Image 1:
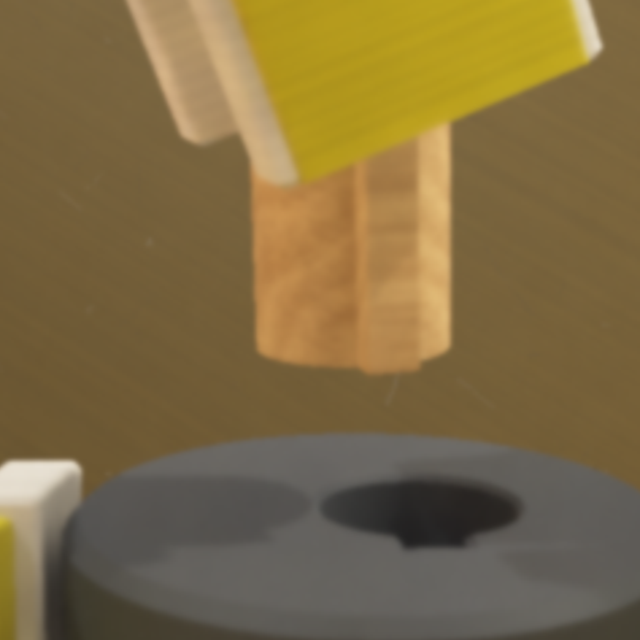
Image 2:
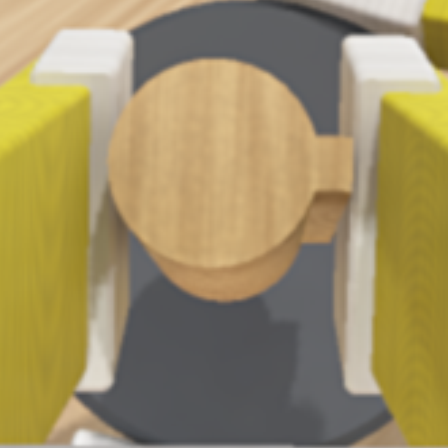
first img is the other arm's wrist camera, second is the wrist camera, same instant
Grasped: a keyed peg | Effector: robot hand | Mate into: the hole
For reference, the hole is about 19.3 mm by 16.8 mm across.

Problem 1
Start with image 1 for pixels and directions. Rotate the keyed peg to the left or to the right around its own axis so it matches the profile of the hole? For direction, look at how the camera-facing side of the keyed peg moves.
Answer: Left
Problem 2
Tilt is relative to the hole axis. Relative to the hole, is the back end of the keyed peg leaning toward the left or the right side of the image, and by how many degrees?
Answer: Toward the left side, 2 degrees
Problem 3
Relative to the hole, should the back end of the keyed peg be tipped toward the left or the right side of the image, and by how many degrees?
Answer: Toward the right side, 2 degrees
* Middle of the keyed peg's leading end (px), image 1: (353, 345)
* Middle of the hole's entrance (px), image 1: (419, 503)
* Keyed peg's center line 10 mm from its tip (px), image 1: (351, 222)
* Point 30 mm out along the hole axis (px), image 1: (430, 142)
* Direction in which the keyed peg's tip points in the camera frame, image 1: [0.00, 0.96, 0.28]
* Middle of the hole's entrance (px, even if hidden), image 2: (242, 187)
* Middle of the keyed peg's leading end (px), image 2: (225, 221)
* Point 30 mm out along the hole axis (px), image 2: (243, 137)
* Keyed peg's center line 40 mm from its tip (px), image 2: (215, 170)
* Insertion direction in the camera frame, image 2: [-0.07, 0.25, 0.97]
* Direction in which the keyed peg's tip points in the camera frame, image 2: [-0.05, 0.21, 0.98]
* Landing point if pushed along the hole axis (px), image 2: (226, 238)
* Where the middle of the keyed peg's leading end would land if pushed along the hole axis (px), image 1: (350, 503)
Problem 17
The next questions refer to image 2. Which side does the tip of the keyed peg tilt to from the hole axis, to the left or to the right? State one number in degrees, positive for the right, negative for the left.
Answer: 1
